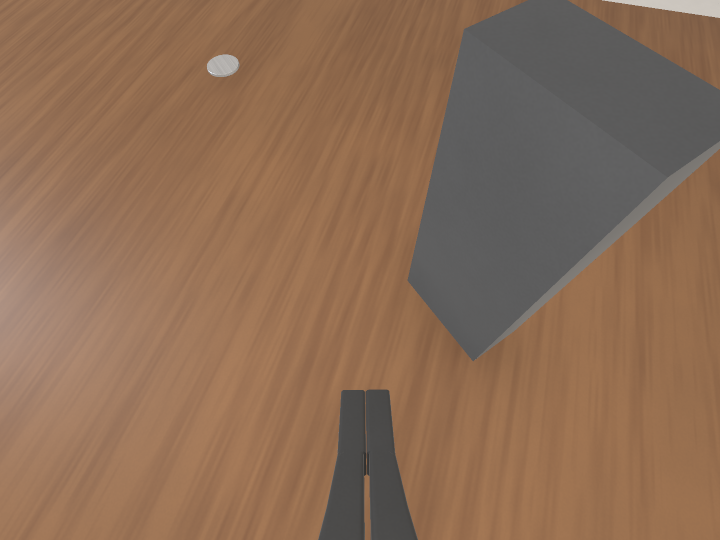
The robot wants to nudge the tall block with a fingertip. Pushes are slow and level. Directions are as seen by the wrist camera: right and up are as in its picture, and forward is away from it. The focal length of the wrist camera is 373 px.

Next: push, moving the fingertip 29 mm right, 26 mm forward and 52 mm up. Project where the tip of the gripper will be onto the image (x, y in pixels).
(429, 266)

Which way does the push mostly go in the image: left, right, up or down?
up

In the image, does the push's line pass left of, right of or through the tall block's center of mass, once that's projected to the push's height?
Left of it

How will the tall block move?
It slides, and turns clockwise by about 30° (seen from above).

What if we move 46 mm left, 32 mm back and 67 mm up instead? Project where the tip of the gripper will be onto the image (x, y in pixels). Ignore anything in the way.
(211, 213)

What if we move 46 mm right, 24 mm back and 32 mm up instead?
(511, 326)
